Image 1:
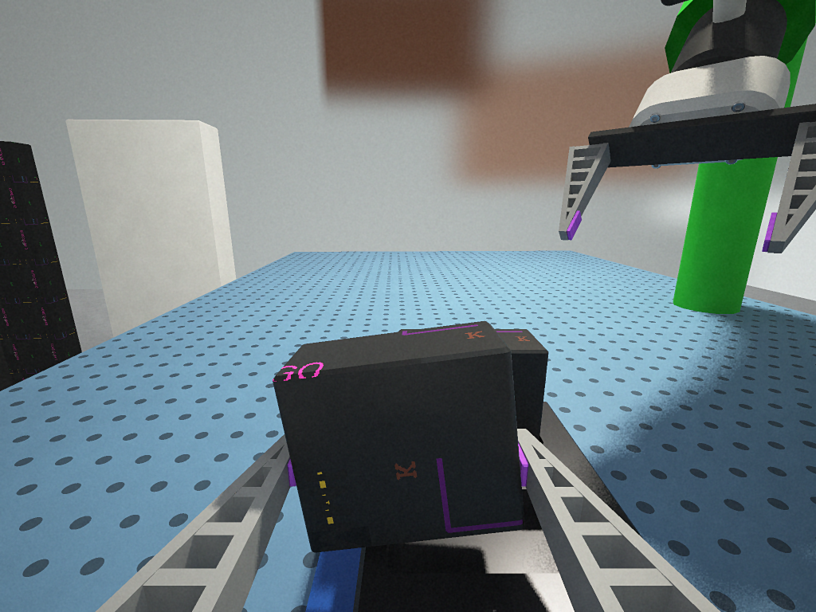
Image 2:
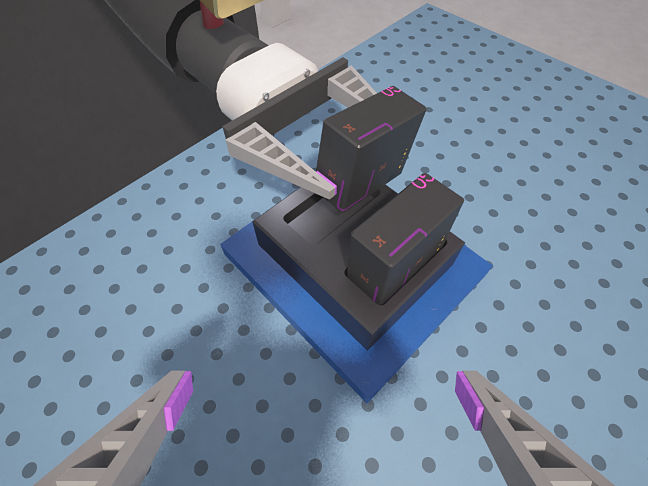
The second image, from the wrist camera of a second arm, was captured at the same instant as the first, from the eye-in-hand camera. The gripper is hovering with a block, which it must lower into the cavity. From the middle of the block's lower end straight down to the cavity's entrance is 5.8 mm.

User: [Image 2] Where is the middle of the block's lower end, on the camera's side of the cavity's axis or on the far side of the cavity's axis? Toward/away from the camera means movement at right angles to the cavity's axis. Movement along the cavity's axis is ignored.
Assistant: far side
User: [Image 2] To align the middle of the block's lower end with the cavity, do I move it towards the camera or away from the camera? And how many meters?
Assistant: towards, 0.0156 m
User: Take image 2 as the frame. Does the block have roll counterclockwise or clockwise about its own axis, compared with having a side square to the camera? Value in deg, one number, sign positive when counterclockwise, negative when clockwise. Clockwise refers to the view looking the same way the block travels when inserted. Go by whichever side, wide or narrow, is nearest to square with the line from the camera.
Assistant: -32
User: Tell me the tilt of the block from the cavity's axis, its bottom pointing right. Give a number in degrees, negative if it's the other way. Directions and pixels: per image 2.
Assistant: -7
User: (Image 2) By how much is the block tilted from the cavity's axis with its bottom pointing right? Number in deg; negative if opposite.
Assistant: -7
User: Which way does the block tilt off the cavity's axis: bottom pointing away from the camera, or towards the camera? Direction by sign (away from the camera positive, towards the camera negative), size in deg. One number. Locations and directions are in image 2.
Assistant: -4
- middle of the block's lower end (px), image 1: (416, 507)
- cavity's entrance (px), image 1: (489, 526)
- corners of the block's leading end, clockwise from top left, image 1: (332, 489), (499, 470), (521, 529), (314, 552)
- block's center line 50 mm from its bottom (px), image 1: (392, 346)
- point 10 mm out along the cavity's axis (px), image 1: (491, 497)
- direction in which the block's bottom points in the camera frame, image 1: [0.13, 0.97, 0.21]
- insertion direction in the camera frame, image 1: [0.00, 0.96, 0.26]
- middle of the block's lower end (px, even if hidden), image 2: (358, 180)
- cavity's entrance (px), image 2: (332, 204)
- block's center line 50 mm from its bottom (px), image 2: (377, 113)
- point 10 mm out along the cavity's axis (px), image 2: (333, 194)
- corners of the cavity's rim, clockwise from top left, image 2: (280, 217), (349, 167), (382, 192), (313, 247)
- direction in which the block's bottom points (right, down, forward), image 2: [-0.13, 0.58, 0.80]
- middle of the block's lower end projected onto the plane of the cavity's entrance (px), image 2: (358, 187)
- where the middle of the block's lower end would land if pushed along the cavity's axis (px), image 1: (416, 523)
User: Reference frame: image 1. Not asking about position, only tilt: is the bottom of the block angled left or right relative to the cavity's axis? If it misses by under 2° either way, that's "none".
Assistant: right
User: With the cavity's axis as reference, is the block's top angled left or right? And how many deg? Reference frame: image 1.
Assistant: left, 8°
